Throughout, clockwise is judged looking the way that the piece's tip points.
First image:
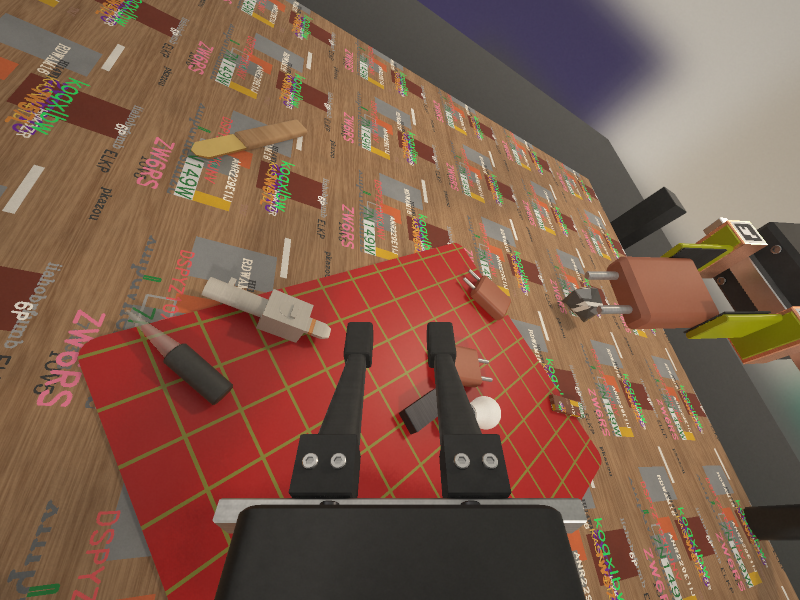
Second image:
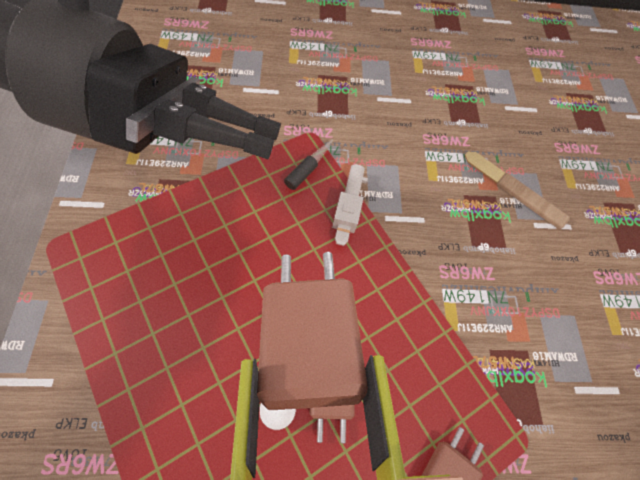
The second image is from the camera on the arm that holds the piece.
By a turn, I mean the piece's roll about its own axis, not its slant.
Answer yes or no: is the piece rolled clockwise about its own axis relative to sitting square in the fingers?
No
